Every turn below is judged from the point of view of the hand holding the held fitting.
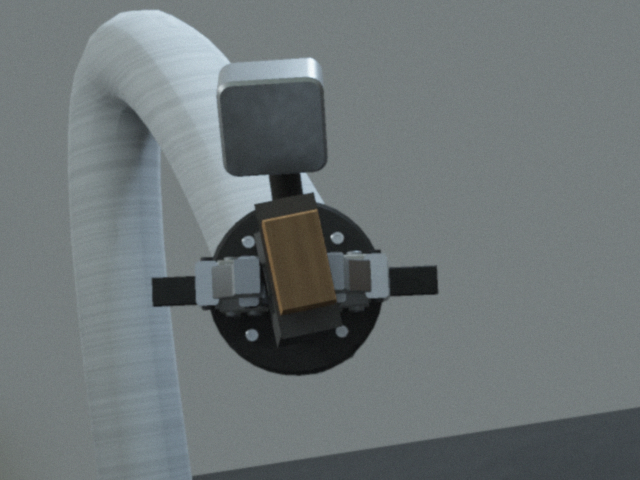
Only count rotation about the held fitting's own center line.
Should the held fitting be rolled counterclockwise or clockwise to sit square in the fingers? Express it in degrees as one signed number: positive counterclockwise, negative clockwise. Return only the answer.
10
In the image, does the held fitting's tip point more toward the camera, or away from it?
toward
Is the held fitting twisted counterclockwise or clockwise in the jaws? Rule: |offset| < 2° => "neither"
clockwise
